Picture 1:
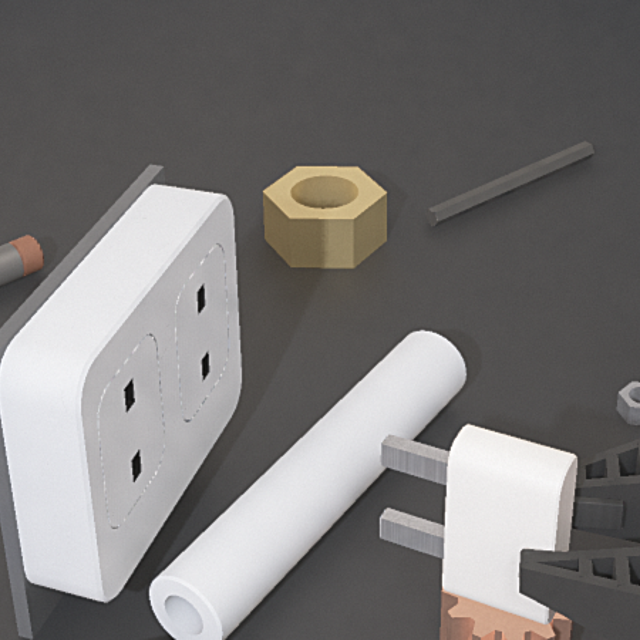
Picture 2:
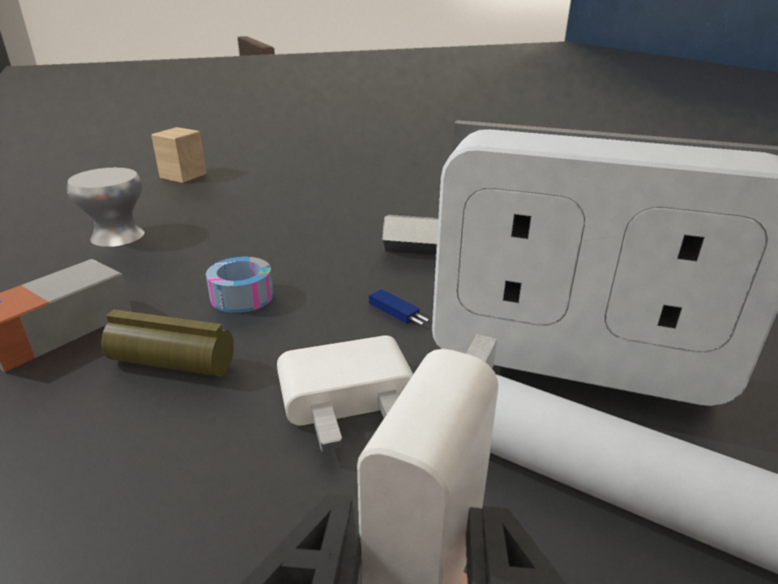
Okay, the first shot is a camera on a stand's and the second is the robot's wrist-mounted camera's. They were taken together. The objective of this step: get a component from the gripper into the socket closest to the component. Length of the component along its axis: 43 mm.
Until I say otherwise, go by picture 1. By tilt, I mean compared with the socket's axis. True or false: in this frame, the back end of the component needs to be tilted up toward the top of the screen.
True
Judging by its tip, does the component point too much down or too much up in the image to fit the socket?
up
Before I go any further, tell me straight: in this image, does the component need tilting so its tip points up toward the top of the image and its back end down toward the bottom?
No
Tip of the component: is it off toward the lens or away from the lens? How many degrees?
Away from the lens, 5°
